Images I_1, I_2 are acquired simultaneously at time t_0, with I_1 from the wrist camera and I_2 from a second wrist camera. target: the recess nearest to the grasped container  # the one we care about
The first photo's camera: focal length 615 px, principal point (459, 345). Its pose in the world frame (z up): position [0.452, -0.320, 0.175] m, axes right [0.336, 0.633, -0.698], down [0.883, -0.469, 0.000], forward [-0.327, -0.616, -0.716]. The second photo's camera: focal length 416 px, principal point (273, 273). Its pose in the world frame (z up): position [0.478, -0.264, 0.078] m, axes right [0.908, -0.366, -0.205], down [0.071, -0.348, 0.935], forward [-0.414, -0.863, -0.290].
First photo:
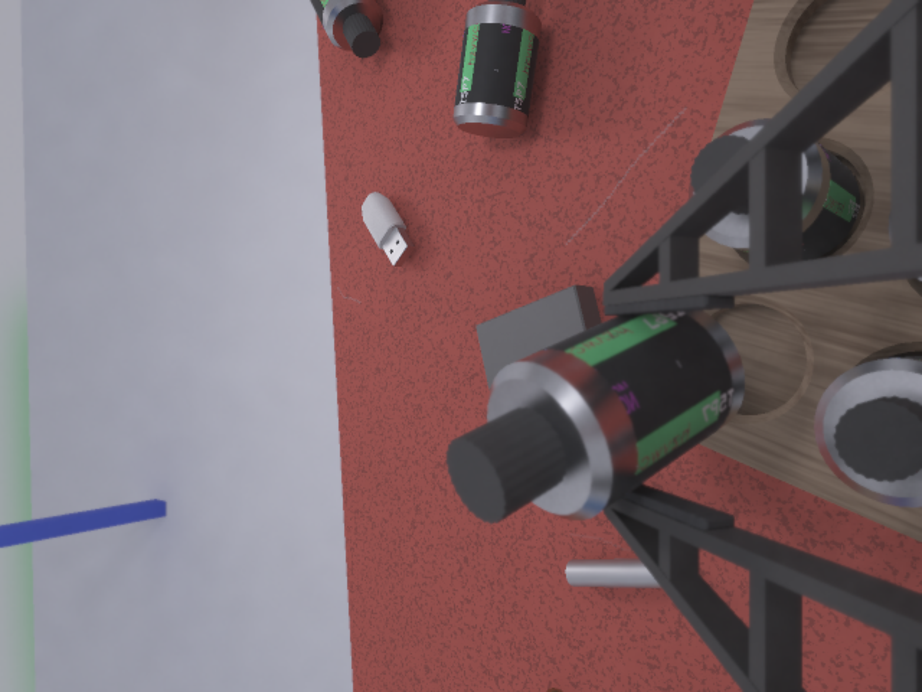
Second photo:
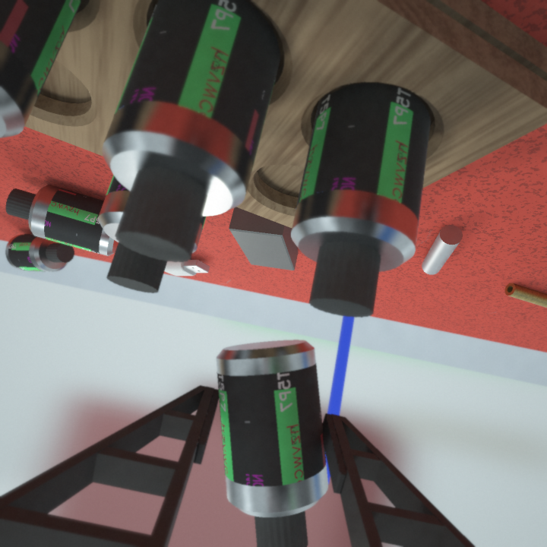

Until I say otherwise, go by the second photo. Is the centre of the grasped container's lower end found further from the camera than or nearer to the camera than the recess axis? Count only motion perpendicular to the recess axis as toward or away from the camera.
nearer

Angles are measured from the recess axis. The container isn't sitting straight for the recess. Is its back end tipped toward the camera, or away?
Away

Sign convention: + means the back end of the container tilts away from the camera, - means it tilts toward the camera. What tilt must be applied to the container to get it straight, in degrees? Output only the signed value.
-12

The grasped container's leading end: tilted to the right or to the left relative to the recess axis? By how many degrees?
left, 17°

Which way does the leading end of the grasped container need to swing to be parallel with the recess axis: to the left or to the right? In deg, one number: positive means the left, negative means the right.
-17
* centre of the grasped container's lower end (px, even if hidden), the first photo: (683, 364)
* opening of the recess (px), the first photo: (741, 359)
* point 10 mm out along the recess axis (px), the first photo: (726, 360)
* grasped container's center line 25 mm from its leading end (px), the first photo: (594, 413)
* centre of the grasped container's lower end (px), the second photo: (264, 344)
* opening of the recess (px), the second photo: (295, 194)
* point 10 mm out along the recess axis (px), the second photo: (289, 222)
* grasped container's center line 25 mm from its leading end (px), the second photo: (273, 441)
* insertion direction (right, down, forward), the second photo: [0.21, -0.93, 0.29]
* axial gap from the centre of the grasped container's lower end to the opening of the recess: 49 mm
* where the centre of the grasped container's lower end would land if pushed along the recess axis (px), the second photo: (299, 183)
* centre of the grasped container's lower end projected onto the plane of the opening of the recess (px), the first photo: (771, 359)

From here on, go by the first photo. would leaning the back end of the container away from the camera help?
no

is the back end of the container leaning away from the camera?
yes

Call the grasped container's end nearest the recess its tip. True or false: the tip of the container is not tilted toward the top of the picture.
False
